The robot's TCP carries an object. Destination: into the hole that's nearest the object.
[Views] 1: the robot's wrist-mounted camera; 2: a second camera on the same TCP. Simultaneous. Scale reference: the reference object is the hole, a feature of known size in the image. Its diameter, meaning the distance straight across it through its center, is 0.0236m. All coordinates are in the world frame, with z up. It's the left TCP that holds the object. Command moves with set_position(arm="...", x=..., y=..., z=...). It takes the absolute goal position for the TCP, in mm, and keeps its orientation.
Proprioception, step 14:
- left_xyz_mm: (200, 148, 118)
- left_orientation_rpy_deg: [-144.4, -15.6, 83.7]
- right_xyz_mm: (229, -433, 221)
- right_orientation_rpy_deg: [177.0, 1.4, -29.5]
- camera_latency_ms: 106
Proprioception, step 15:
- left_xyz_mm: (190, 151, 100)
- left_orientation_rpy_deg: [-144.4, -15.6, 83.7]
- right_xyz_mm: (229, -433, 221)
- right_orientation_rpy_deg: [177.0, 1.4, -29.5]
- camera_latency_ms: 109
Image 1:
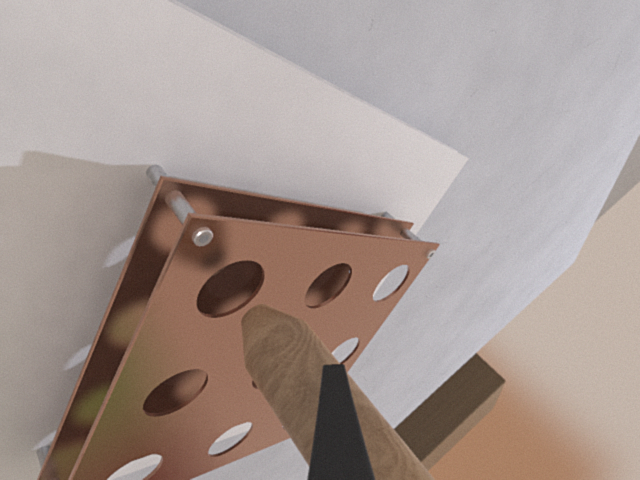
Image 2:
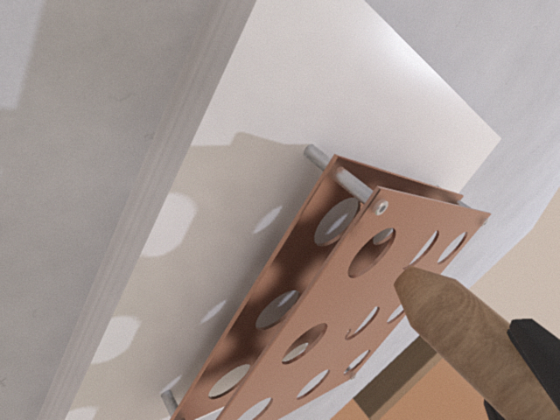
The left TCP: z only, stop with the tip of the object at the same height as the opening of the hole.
set_position(arm="left", x=190, y=151, z=87)

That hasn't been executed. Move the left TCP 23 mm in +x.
set_position(arm="left", x=213, y=151, z=100)

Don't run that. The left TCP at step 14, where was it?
(200, 148, 118)

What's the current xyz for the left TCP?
(190, 151, 100)
